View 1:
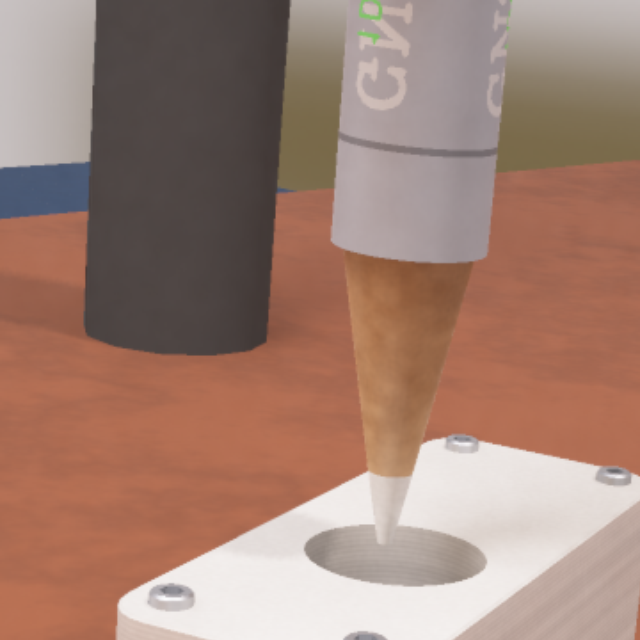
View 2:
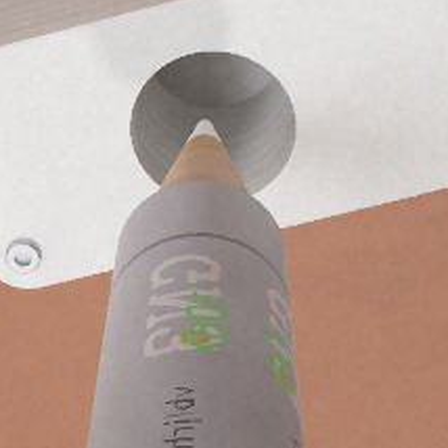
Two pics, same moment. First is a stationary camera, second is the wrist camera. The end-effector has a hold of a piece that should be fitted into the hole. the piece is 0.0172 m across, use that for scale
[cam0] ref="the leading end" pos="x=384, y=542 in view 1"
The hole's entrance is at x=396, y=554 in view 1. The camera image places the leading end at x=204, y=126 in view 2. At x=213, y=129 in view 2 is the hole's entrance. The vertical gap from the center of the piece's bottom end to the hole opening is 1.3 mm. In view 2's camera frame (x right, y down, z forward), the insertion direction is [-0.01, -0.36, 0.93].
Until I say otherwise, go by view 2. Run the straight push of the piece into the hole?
Yes. It's lined up and straight, so push it straight in.
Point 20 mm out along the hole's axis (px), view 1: x=410, y=386
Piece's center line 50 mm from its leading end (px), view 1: x=421, y=104
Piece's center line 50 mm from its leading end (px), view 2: x=198, y=338
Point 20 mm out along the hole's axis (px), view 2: x=212, y=198
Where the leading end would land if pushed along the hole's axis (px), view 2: x=205, y=121
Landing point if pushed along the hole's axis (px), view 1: x=383, y=553
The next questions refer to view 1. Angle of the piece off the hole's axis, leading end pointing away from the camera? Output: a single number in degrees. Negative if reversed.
0
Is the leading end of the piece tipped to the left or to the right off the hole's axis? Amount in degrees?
0°
